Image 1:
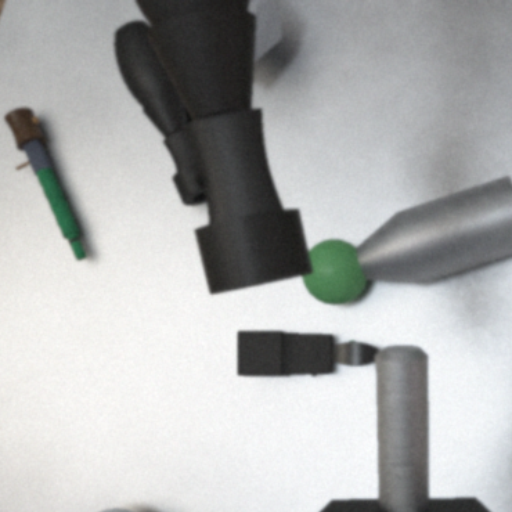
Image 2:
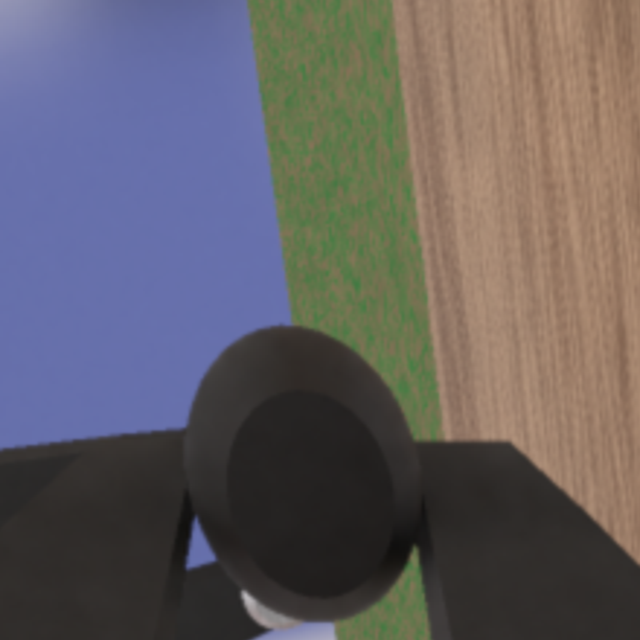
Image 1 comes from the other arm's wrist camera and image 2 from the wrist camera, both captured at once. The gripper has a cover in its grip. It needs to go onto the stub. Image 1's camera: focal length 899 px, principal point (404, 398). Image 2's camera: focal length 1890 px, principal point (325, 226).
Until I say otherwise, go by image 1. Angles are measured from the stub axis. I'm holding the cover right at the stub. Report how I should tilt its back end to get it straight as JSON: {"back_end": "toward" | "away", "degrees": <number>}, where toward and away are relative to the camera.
{"back_end": "toward", "degrees": 6}
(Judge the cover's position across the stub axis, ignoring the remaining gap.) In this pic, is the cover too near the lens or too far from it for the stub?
Too far
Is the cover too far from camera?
Yes
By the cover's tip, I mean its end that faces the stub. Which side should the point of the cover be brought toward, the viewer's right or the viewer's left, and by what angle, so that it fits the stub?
The viewer's left, 11°
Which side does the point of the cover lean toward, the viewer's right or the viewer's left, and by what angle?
The viewer's right, 11°
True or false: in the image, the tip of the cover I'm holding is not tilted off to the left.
True
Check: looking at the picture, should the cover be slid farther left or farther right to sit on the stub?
Farther right
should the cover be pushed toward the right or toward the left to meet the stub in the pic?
toward the right
